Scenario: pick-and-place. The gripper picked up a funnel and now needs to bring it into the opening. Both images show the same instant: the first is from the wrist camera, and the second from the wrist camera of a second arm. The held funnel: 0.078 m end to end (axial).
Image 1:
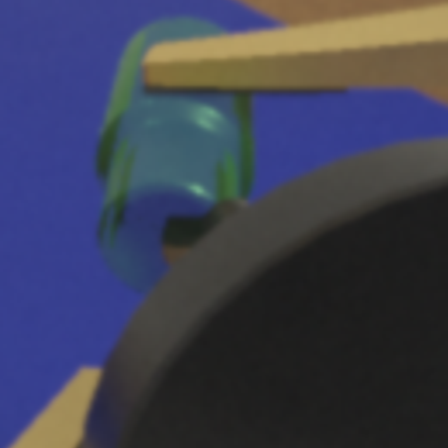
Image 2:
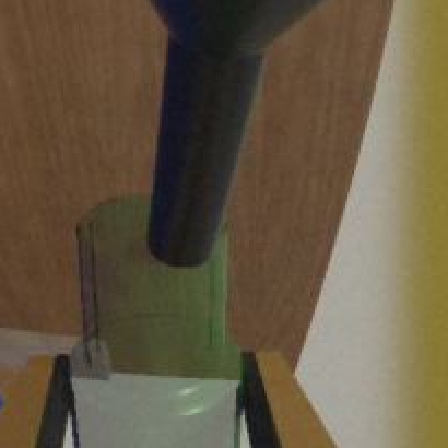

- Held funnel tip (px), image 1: [231, 225]
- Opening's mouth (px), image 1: [167, 242]
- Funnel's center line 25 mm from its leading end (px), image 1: [283, 289]
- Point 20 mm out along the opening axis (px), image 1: [159, 315]
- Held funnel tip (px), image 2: [180, 243]
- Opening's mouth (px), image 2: [151, 223]
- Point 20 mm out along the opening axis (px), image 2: [148, 85]
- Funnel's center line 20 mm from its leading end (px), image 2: [205, 113]
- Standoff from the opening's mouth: 1.9 mm
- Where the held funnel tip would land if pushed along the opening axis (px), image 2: [180, 257]
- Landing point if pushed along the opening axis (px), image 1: [231, 218]

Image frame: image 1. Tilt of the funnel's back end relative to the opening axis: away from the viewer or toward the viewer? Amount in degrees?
10° toward

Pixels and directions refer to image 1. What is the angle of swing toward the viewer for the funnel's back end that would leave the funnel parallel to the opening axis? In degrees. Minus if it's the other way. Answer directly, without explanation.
-10

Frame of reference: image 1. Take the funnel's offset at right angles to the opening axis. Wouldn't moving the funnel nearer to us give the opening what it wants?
No

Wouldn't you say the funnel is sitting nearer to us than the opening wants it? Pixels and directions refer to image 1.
Yes

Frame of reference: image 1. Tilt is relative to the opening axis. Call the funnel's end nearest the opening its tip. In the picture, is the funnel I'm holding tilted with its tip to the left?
Yes

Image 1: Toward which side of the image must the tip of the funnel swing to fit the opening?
Right
